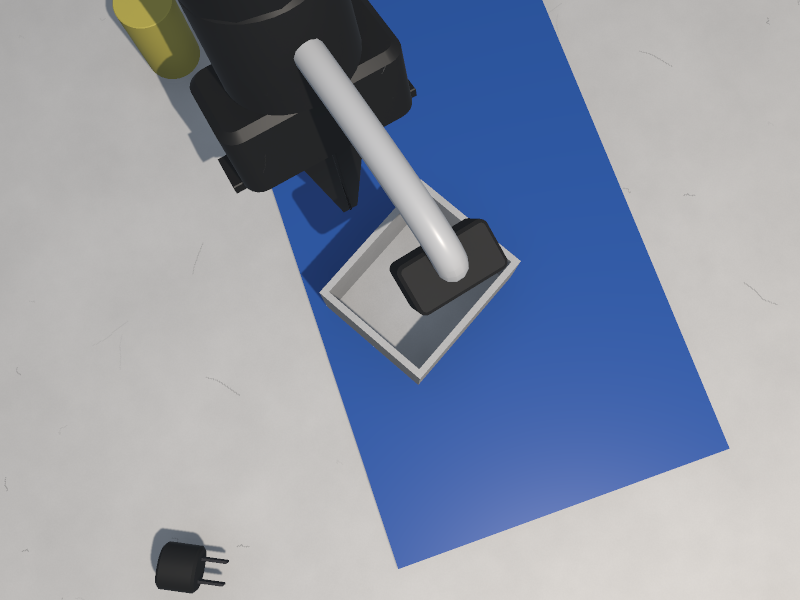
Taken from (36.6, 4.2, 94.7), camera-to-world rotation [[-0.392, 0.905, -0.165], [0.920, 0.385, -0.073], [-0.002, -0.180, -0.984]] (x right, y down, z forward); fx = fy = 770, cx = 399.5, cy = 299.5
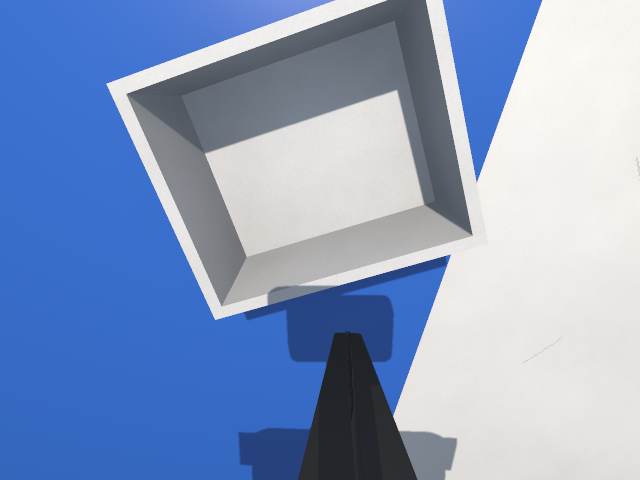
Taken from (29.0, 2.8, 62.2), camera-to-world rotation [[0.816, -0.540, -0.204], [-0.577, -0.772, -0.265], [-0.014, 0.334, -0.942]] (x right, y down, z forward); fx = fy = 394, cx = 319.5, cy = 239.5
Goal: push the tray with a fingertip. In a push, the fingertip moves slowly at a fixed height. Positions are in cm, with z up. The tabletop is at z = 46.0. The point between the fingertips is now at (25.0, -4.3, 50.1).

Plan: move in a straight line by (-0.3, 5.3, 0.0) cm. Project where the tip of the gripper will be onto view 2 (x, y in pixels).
(247, 226)

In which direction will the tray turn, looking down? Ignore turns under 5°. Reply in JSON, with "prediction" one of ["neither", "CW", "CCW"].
{"prediction": "CW"}

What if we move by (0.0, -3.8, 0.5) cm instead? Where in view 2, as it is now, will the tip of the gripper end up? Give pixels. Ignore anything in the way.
(404, 418)

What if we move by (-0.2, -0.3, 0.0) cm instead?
(347, 346)

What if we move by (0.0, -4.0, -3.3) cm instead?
(391, 359)

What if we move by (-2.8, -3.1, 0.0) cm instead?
(331, 430)
